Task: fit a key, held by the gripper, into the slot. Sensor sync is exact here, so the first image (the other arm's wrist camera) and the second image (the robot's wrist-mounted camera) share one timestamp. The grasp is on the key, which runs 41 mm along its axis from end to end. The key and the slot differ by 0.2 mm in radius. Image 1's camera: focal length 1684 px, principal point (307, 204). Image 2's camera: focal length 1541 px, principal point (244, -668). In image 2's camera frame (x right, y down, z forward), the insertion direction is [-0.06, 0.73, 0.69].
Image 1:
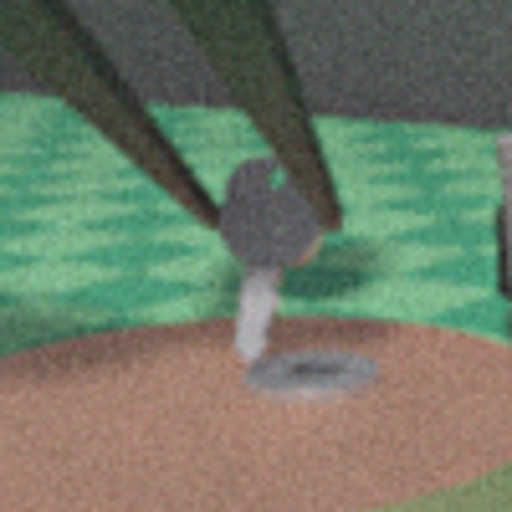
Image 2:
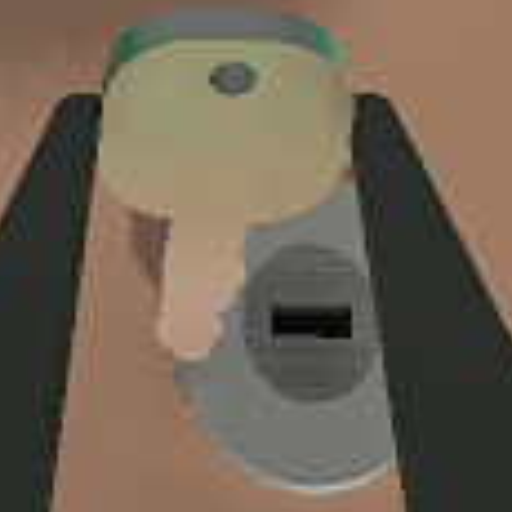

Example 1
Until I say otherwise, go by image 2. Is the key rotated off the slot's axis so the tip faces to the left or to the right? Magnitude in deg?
left, 3°
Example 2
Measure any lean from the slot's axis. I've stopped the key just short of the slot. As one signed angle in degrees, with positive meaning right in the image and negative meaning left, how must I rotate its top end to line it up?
-3°
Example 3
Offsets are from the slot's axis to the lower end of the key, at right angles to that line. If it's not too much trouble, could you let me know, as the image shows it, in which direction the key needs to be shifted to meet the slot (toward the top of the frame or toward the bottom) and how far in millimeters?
Toward the top of the frame, 3 mm
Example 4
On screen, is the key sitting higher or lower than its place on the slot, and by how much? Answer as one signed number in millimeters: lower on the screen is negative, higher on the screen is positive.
-3 mm
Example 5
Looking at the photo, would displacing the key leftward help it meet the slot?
No
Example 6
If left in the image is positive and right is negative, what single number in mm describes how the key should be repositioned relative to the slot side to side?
-11 mm
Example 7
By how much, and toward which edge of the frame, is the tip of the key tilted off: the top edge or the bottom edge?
21° toward the bottom edge
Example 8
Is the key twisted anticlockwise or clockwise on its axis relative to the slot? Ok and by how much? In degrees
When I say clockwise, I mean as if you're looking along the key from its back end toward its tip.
anticlockwise, 1°
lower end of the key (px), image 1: (252, 361)
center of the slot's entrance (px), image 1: (311, 369)
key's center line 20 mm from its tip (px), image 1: (266, 260)
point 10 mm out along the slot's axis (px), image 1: (309, 320)
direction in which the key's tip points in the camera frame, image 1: [-0.14, 0.98, -0.12]
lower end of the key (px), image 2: (193, 348)
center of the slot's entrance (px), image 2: (311, 320)
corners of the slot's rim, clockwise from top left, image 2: (270, 303), (350, 306), (352, 338), (270, 336)
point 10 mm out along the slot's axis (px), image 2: (320, 290)
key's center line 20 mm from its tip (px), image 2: (214, 198)
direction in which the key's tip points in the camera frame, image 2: [-0.10, 0.92, 0.38]
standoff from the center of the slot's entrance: 2 mm
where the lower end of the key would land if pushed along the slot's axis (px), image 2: (193, 353)
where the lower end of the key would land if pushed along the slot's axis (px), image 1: (253, 370)
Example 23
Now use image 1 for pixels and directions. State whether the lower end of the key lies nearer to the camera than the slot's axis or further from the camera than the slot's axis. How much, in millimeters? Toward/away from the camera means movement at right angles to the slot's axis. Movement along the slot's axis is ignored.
further, 2 mm
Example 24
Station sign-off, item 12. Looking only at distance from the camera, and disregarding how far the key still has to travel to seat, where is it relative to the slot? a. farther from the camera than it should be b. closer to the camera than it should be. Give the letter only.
a
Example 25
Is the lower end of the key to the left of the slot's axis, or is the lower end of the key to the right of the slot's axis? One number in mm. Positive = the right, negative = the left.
-12
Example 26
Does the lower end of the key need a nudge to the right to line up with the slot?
yes
